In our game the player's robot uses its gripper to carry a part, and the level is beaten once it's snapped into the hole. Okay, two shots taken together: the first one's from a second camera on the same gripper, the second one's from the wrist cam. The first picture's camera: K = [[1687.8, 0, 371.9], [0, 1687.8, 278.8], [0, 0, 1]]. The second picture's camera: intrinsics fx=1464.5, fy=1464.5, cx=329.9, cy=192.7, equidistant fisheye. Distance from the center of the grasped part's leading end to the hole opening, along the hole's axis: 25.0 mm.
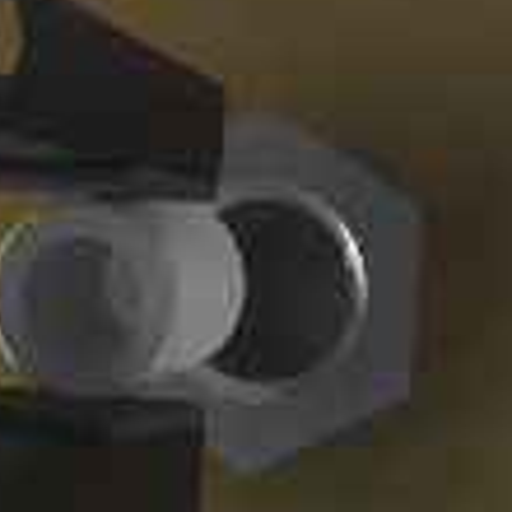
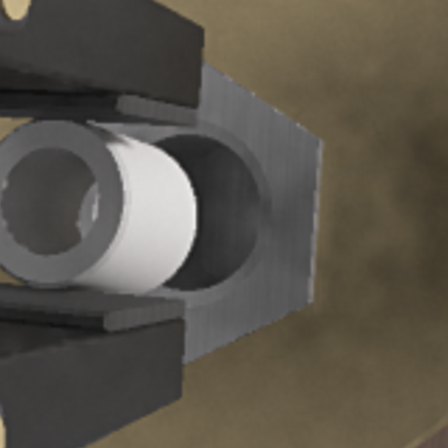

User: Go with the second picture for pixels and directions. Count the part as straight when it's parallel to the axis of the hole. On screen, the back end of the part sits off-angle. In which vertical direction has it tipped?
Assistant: Up
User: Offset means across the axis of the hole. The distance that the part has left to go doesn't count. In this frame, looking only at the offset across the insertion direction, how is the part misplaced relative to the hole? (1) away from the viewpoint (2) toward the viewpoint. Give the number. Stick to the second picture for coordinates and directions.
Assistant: 2
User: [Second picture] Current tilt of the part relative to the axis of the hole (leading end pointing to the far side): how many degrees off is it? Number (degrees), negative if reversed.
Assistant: 0
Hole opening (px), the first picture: [256, 291]
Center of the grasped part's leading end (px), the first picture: [157, 282]
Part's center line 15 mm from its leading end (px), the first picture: [99, 296]
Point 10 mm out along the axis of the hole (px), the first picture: [230, 290]
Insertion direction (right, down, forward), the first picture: [0.21, 0.01, 0.98]
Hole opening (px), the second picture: [181, 212]
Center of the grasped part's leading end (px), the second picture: [123, 218]
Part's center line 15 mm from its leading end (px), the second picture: [66, 205]
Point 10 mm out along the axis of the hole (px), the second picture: [152, 212]
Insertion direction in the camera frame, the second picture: [0.25, 0.02, 0.97]
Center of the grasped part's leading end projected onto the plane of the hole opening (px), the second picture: [200, 218]
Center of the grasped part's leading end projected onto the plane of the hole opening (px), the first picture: [233, 284]
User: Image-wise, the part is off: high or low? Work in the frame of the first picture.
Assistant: High
